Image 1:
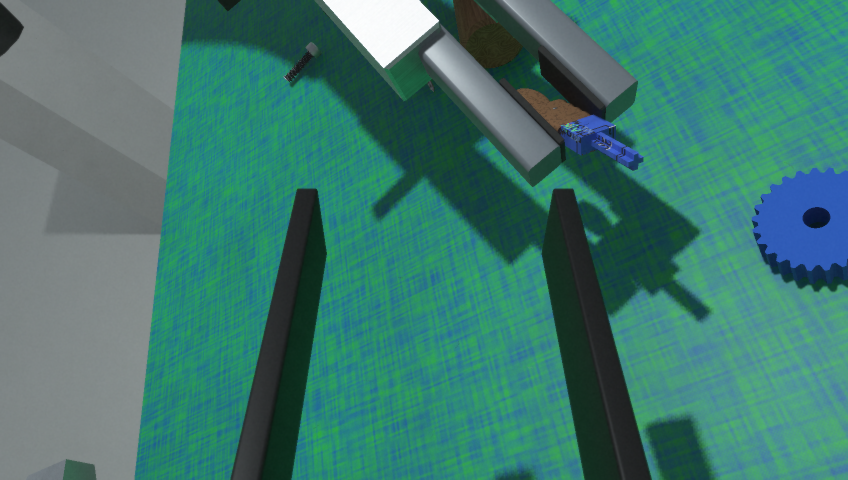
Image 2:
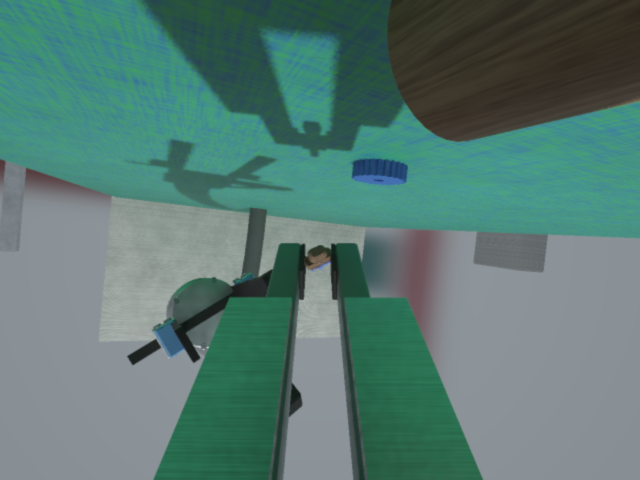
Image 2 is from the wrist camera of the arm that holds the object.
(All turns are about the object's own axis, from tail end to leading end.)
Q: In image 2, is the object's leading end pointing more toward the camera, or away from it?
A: away
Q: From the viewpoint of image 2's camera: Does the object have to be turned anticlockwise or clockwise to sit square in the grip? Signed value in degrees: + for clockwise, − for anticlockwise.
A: 25
